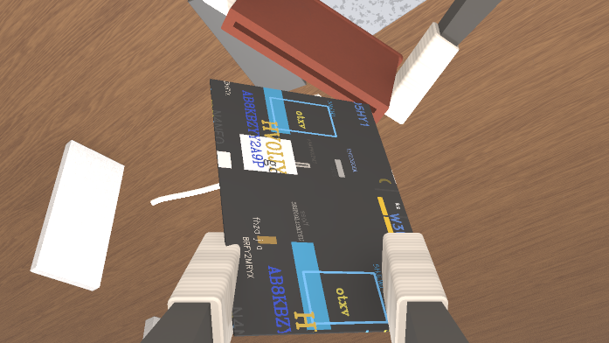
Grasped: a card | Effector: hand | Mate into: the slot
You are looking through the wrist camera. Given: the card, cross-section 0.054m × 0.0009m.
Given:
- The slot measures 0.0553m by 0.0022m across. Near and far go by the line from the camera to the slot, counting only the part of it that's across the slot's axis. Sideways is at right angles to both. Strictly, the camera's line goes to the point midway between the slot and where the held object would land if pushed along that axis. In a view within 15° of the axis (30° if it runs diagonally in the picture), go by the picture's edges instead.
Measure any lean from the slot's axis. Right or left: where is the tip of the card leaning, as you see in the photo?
left
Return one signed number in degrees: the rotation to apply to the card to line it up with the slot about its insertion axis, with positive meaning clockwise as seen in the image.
9.9
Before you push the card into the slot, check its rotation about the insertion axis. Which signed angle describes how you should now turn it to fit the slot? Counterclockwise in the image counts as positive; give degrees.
-9.9°
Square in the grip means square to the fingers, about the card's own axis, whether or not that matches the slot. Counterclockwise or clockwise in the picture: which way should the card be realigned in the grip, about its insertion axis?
counterclockwise
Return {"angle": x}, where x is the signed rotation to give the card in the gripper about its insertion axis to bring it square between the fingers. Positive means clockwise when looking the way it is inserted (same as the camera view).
{"angle": -19.6}
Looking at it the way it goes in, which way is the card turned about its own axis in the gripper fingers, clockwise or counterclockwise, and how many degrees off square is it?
19.6° clockwise
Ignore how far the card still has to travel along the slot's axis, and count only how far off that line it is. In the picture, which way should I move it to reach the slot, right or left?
right
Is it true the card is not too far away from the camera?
No
